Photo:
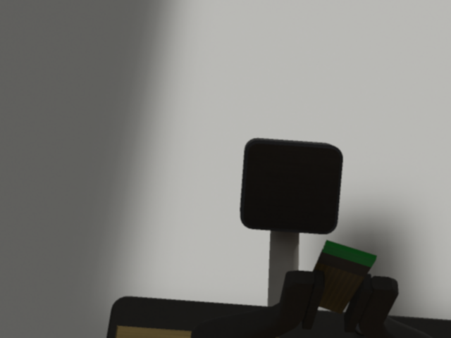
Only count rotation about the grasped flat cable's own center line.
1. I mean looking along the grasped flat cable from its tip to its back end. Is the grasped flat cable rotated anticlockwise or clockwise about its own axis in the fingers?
clockwise
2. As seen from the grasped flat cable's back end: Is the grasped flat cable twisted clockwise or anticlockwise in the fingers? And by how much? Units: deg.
14° anticlockwise
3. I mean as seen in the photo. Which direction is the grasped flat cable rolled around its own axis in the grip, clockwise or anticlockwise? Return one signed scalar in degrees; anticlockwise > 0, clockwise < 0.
-14
